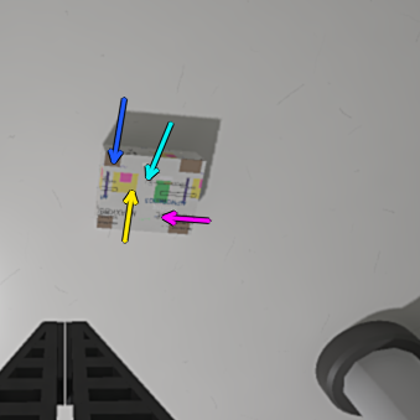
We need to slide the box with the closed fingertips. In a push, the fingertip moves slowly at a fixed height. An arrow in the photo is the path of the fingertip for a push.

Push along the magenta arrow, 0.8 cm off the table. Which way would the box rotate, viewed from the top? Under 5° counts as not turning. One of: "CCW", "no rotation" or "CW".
CW
